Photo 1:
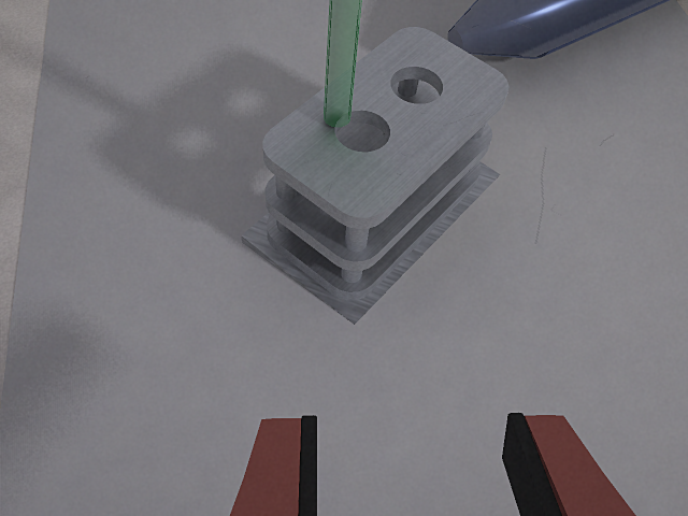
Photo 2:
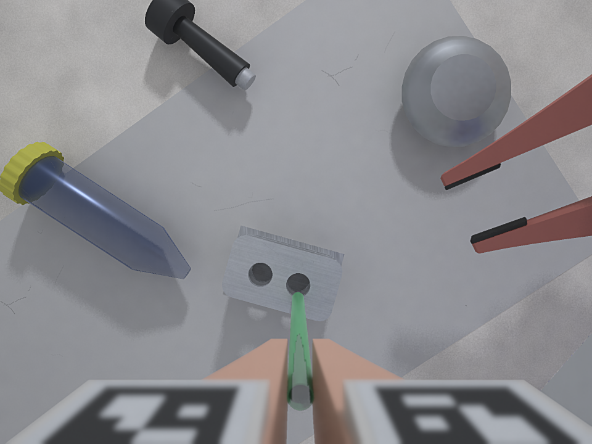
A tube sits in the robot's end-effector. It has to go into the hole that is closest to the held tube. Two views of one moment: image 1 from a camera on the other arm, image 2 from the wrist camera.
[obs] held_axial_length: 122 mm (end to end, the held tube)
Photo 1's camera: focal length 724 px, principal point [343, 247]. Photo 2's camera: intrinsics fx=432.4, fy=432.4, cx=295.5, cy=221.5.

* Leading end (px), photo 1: [336, 117]
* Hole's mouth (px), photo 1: [362, 130]
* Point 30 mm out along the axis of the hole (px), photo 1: [375, 19]
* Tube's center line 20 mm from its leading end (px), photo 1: [342, 46]
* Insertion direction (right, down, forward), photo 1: [-0.06, 0.55, 0.83]
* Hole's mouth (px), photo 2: [298, 285]
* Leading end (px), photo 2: [297, 298]
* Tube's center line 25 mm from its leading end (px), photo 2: [298, 308]
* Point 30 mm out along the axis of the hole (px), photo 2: [298, 295]
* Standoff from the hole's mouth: 0.9 mm
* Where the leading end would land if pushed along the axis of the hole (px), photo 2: [297, 297]
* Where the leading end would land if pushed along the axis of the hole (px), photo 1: [336, 120]
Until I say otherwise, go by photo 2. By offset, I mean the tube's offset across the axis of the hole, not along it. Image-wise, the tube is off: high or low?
Low
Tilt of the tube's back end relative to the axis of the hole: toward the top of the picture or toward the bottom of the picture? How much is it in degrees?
0.0°
